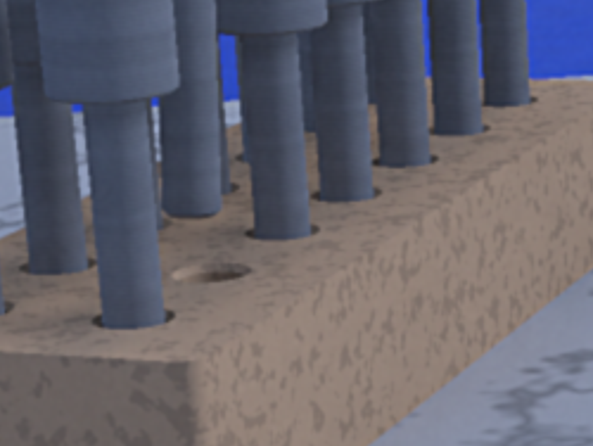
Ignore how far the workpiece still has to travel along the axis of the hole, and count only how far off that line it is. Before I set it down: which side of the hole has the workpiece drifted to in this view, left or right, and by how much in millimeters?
Left, 2 millimeters

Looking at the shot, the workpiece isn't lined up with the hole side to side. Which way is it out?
Left

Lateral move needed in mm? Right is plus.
2 mm

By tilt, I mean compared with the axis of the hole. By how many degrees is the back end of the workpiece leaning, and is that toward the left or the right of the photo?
2.8°, toward the right.

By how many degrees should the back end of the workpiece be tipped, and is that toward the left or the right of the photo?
2.8°, toward the left.

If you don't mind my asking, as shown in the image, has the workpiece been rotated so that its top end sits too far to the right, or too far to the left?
Its top end sits 2.8° too far to the right.
